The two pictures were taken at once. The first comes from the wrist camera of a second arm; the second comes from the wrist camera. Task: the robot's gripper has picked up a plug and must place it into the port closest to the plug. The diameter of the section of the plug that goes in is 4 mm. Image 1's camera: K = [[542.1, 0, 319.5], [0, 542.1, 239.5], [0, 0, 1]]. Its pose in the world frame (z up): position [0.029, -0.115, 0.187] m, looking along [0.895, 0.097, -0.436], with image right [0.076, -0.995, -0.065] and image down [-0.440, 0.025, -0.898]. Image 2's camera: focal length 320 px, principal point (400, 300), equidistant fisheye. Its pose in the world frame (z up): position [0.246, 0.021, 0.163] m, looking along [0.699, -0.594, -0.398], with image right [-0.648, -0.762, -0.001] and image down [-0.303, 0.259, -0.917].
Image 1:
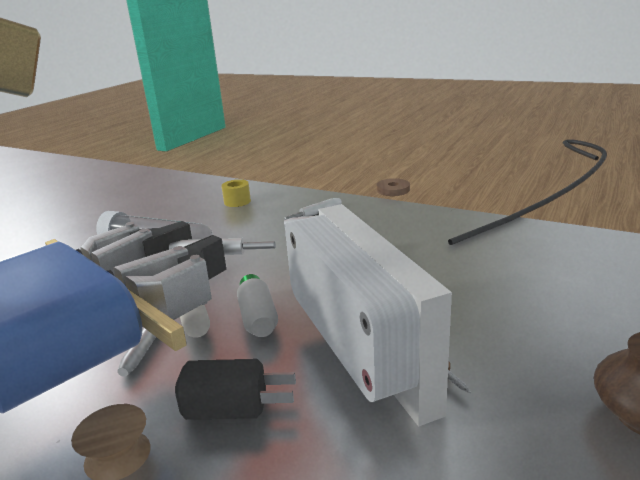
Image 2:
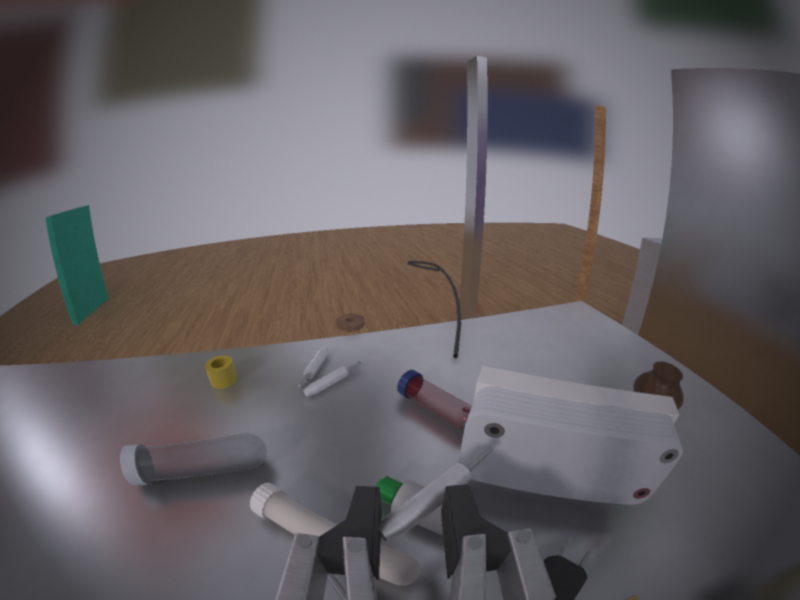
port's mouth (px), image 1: (293, 240)
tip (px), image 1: (275, 244)
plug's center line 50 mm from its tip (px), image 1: (185, 248)
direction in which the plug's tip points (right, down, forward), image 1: [1.00, -0.04, -0.09]
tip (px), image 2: (490, 447)
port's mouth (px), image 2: (494, 430)
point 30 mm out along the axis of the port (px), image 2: (479, 483)
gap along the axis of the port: 10 mm
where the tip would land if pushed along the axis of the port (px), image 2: (494, 431)
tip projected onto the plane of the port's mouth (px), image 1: (293, 240)
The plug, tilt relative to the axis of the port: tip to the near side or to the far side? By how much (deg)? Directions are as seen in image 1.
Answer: near side, 23.6 degrees
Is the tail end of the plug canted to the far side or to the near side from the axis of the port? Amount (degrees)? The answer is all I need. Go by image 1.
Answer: far side, 23.6 degrees
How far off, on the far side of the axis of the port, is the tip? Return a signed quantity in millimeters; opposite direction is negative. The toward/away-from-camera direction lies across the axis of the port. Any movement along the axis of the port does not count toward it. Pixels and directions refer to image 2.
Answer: 0
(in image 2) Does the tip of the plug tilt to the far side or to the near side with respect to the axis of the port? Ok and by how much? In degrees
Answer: near side, 0.4 degrees
